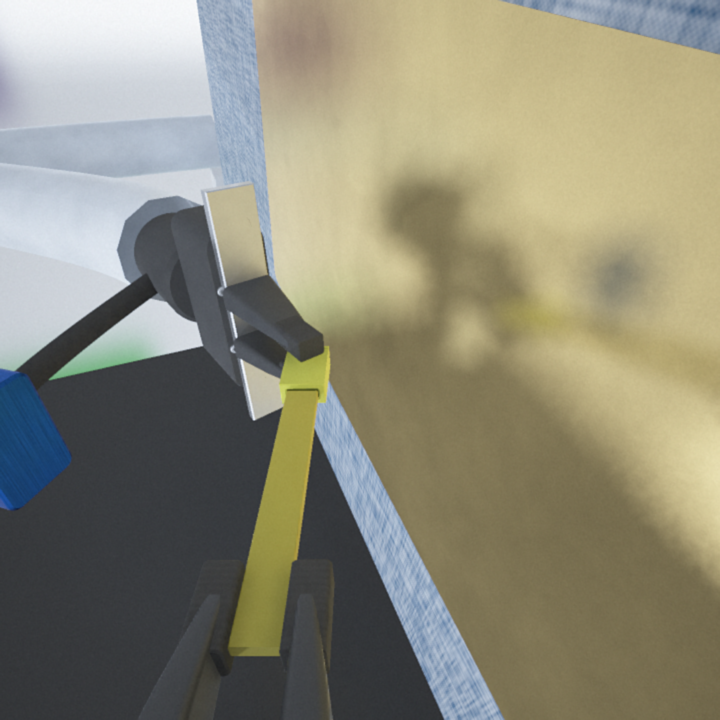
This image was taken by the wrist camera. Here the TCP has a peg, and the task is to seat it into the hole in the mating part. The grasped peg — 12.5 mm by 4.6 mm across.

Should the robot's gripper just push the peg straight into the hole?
Yes. It's lined up and straight, so guide it straight in.

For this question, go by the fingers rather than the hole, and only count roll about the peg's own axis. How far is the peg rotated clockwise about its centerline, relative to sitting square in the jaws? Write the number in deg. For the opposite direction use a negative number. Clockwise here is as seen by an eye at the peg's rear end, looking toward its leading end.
0

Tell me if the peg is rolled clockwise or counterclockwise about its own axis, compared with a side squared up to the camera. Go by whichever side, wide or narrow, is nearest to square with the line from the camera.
Counterclockwise

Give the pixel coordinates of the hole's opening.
[302, 394]

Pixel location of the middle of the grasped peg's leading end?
[302, 395]

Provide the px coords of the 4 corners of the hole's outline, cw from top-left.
[286, 389], [318, 389], [319, 398], [287, 399]

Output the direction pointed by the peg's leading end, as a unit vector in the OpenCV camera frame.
[0.01, -0.56, 0.83]

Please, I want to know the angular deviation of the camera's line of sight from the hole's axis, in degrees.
39

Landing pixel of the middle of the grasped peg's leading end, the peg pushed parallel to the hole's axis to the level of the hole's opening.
[302, 394]

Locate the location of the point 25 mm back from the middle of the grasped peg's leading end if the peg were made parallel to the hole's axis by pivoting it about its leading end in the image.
[294, 439]
